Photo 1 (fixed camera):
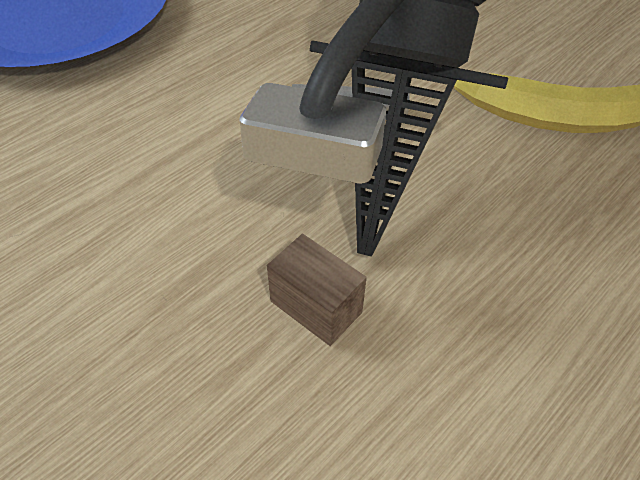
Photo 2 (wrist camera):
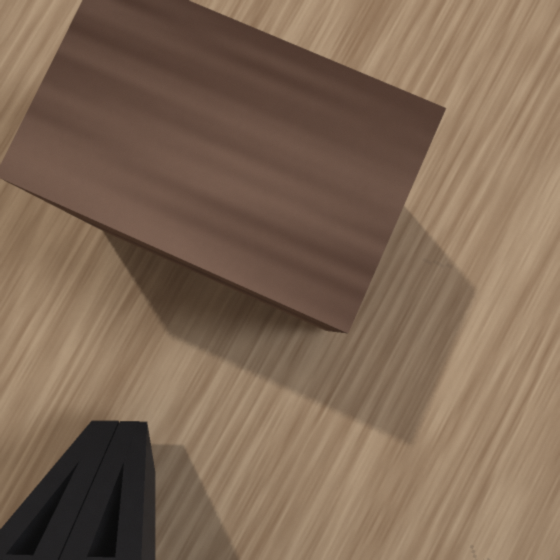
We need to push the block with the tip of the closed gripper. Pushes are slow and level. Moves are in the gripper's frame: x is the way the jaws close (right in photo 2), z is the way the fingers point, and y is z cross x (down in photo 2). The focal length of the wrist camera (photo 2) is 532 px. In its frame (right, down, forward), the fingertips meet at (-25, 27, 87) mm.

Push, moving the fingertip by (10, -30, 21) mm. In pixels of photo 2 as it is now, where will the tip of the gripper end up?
(192, 226)

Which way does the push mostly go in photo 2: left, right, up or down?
up

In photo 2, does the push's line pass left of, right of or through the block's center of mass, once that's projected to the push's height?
Left of it

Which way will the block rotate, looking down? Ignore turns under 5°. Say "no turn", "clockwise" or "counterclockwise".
clockwise

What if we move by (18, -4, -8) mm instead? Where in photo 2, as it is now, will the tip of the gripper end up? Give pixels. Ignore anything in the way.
(225, 474)
